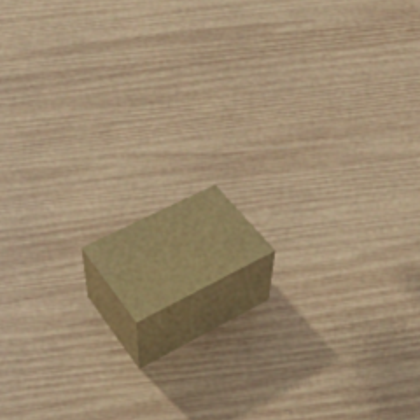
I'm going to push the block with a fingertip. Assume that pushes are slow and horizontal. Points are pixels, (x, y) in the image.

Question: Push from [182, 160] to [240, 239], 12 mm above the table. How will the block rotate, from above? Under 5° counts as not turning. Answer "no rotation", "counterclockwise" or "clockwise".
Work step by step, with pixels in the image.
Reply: In the image, it goes mostly down.
The center of mass is at [178, 274].
The push's line passes right of the center of mass.
Pushing down, right of the center of mass, turns it clockwise.
Answer: clockwise
